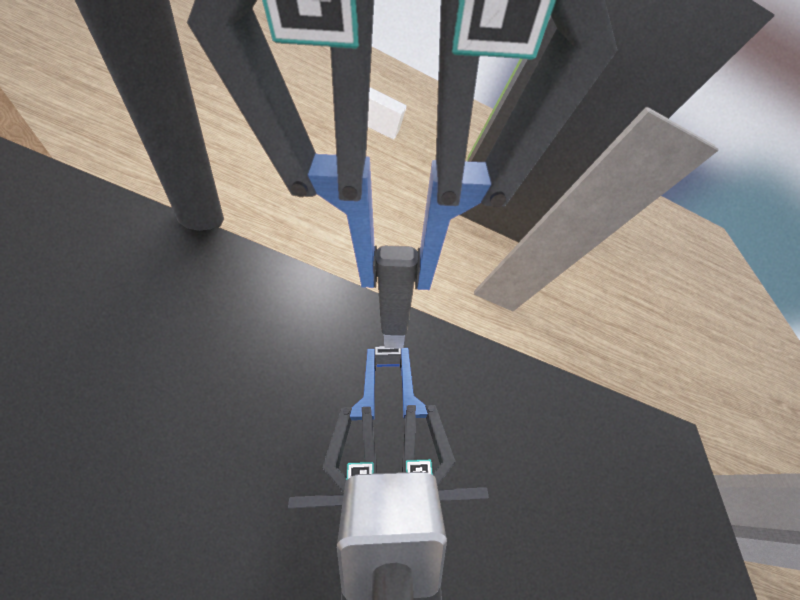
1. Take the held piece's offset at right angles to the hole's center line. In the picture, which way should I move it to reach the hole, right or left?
left
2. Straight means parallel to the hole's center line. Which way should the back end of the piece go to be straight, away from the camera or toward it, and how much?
Away from the camera, 3 degrees.
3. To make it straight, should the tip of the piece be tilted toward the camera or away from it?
The tip should be tilted 3° toward the camera.
